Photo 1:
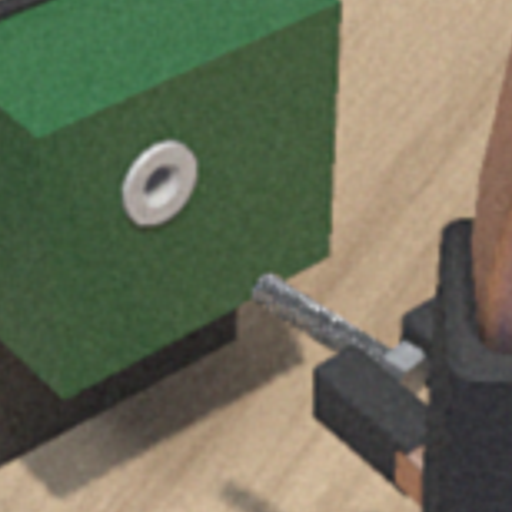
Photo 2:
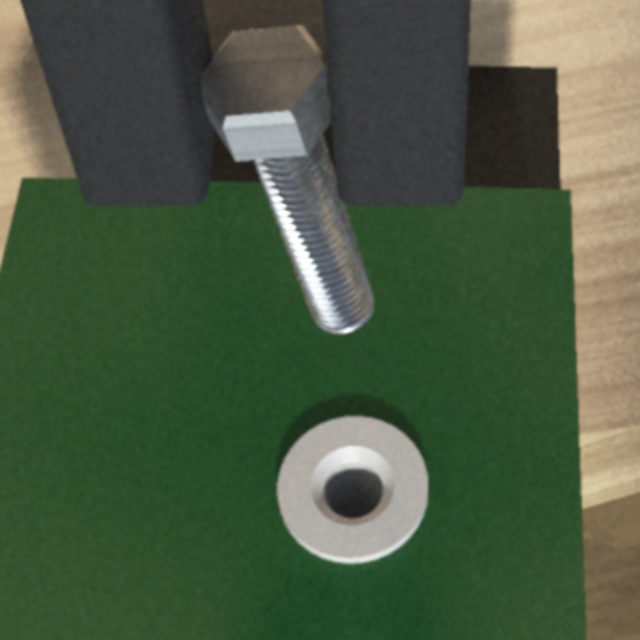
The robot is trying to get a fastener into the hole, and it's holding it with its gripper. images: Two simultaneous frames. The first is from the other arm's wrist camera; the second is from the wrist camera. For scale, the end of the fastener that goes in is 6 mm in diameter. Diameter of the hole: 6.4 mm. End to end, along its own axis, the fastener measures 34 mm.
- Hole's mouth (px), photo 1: [161, 185]
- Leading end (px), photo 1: [263, 288]
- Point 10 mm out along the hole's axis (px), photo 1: [195, 212]
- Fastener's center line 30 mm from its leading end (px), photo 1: [393, 370]
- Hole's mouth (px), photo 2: [352, 485]
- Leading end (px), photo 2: [343, 307]
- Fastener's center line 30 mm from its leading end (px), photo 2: [274, 106]
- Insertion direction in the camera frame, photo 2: [0.01, 0.61, 0.79]
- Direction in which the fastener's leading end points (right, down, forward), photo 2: [0.13, 0.61, 0.78]
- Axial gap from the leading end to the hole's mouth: 29.4 mm
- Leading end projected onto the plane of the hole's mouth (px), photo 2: [356, 445]
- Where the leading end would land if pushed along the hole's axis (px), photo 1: [162, 205]
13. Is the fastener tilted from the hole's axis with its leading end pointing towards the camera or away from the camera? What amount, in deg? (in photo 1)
Towards, 4°
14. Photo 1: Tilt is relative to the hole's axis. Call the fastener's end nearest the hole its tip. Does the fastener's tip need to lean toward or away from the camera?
It needs to lean away from the camera.
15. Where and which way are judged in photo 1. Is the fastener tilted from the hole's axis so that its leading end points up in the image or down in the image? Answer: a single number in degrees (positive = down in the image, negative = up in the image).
6
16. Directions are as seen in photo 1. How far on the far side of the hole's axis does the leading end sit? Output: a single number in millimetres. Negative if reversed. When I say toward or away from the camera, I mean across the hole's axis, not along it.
3.5
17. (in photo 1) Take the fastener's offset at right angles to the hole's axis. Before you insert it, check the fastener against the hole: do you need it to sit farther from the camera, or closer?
Closer
